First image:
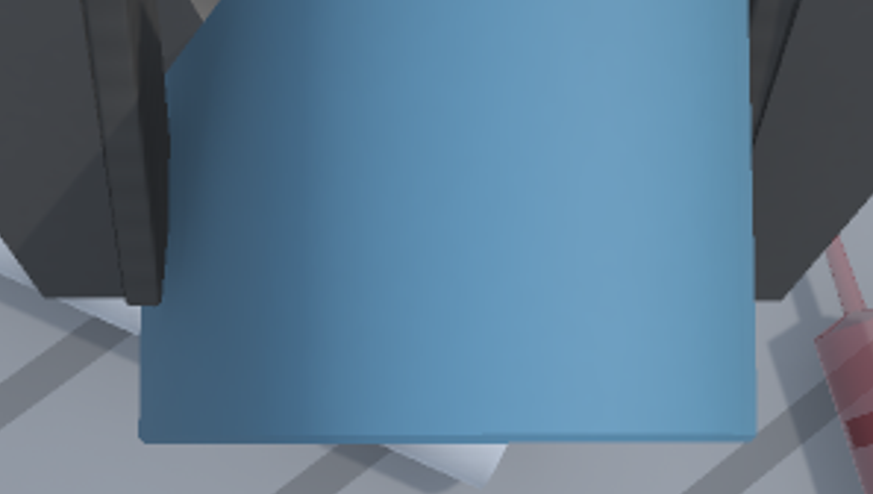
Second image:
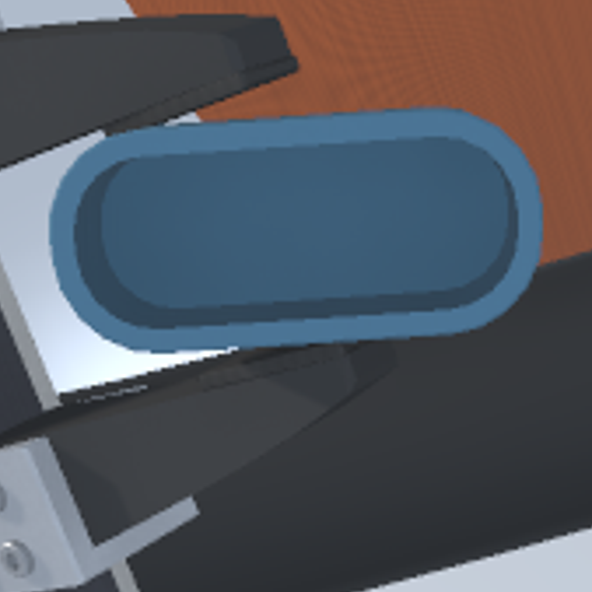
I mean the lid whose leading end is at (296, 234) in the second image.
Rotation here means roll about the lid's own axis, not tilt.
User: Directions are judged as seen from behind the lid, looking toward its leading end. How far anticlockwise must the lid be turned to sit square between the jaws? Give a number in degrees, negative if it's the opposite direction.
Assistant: -15
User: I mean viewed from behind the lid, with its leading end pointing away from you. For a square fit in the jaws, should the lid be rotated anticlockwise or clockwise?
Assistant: Clockwise
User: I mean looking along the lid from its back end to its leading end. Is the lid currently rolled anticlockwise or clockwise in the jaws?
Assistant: Anticlockwise
